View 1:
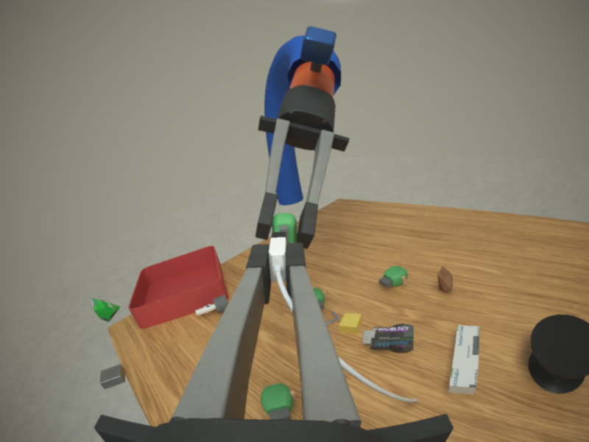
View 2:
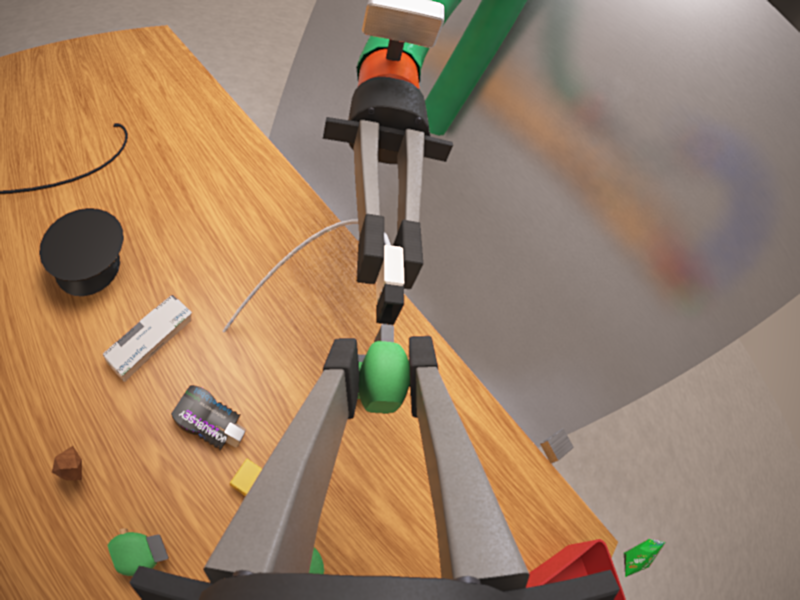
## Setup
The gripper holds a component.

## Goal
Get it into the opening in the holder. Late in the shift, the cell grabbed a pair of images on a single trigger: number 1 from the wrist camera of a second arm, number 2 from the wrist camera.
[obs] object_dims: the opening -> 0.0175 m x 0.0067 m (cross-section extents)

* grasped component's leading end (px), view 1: (284, 239)
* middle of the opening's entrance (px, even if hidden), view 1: (279, 245)
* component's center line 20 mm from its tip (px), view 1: (284, 231)
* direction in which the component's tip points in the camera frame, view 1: [0.03, 0.27, -0.96]
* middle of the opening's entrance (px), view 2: (389, 314)
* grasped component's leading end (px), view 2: (383, 332)
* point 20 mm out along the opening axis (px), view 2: (390, 351)
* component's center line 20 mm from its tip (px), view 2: (383, 373)
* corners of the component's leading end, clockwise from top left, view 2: (381, 324), (393, 325), (385, 340), (374, 339)
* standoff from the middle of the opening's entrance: 10.6 mm
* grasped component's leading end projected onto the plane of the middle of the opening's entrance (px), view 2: (383, 313)
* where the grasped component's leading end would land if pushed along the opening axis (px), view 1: (283, 244)

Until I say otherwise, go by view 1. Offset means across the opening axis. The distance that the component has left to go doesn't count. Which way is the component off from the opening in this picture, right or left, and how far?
Right, 3.0 mm

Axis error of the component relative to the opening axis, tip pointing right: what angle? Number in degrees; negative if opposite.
-0.3

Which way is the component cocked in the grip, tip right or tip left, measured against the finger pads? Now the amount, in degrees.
left, 0.6 deg

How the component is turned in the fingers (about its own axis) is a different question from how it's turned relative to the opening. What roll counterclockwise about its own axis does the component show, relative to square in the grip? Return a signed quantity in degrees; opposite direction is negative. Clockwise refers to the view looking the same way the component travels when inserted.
-16.3

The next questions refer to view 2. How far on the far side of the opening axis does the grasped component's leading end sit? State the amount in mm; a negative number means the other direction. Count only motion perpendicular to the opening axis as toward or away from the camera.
-1.1

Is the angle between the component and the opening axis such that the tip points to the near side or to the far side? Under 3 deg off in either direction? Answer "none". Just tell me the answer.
none
